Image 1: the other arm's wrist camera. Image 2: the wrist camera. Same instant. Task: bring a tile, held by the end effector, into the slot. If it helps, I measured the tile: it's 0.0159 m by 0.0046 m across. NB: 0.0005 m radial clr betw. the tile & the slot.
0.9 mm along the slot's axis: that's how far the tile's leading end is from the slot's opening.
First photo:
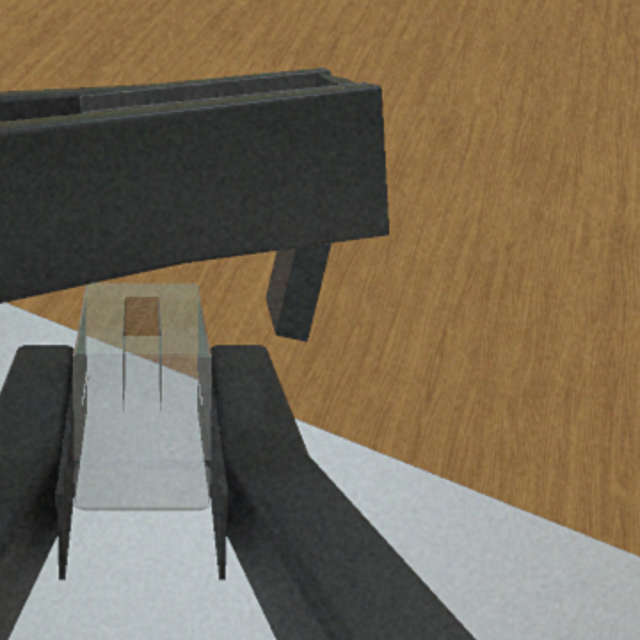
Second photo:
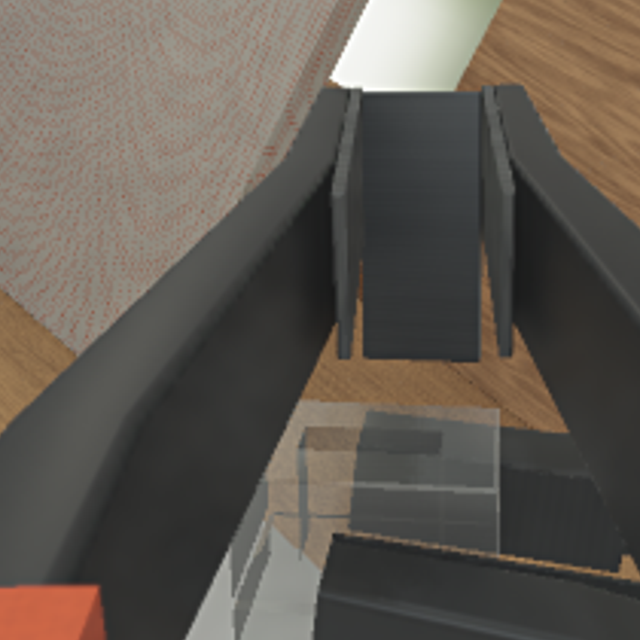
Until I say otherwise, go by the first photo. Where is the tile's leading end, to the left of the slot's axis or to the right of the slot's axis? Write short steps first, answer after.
Tip at (285, 319), slot at (142, 315)
Gap along the axis ≈ 0.9 mm
Pushed straight in, it lands at (284, 325)
Its miss has a component of 142.9 px to the right
Scale that way ≈ 6.66 px/mm
Offset = 142.9 / 6.66 = 21.5 mm
Answer: right

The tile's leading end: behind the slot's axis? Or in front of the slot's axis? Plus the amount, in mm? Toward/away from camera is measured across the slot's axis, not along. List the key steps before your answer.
The first photo: tip at (285, 319), slot at (142, 315)
The second photo: tip at (422, 357), slot at (371, 440)
Let g be the gap along the axis, d the offset away from the first photo's camera, and s the offset to the right in the first photo
s ≈ 21.5 mm
In the first photo it looks -0.7 mm out along the axis: 0.94 g + 0.35 d - 0.03 s = -0.7
In the second photo it looks 7.3 mm across the axis (right is positive): -0.98 d + 0.22 s = 7.3
Solving: g = 0.9 mm, d = -2.6 mm
Answer: in front, 2.6 mm

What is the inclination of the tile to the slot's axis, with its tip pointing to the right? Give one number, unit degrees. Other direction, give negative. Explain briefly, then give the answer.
Tip at (285, 319)
30 mm back along its center line: (332, 123)
If it were straight, that would be at (290, 119)
The difference has a component of 42.7 px to the right
At about 7.05 px/mm, that's 42.7 / 7.05 = 6.1 mm
Its tail end leans asin(6.1 / 30) = 12° that way, so its tip points to the left
Answer: -12

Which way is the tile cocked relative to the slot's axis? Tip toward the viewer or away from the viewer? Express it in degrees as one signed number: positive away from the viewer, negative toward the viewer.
-1

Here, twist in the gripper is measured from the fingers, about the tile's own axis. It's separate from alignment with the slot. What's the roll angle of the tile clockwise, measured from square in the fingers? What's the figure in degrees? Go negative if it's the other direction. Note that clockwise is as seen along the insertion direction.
+8
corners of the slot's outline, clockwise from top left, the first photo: (125, 296), (159, 296), (161, 335), (122, 335)
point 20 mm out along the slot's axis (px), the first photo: (142, 187)
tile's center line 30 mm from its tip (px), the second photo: (423, 138)
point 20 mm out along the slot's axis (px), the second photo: (368, 282)
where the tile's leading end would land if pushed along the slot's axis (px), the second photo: (422, 363)

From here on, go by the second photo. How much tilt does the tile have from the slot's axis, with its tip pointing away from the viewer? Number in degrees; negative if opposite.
-12

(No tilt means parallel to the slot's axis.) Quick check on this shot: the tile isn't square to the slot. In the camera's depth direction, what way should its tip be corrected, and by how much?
Away from the camera, 12°

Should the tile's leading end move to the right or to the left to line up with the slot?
left
